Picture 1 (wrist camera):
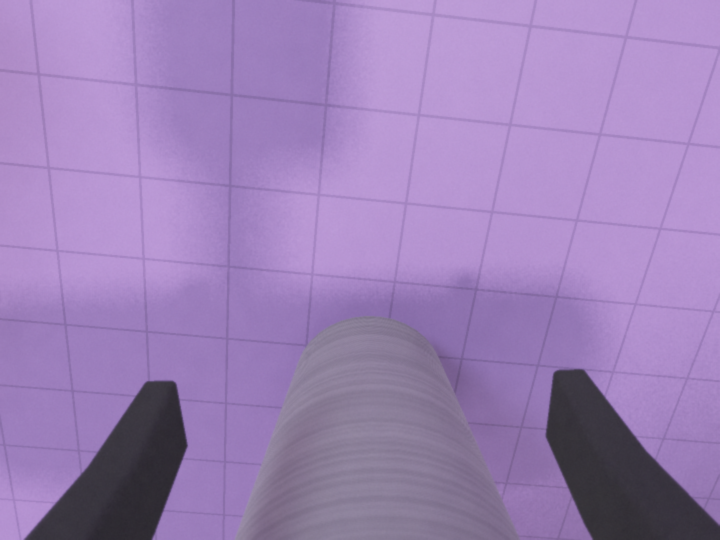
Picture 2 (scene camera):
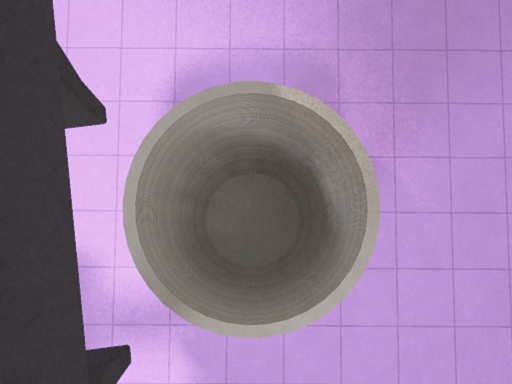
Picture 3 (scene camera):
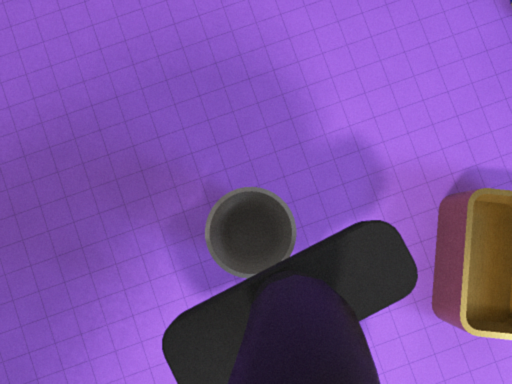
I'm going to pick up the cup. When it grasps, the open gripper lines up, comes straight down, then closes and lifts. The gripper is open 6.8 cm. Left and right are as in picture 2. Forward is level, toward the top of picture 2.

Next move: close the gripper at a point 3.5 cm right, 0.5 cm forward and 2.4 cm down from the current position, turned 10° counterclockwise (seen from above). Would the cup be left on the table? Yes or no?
Yes
